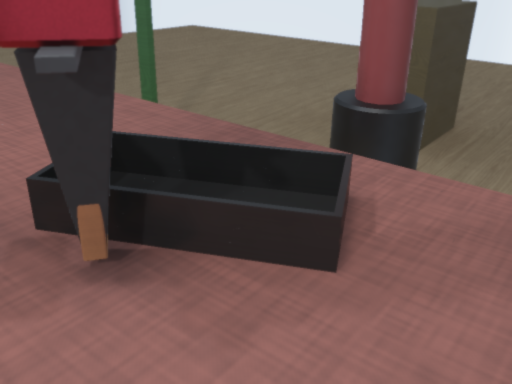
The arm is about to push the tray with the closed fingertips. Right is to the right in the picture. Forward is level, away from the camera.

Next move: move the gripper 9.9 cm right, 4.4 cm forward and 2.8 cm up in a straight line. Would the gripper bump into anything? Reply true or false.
true
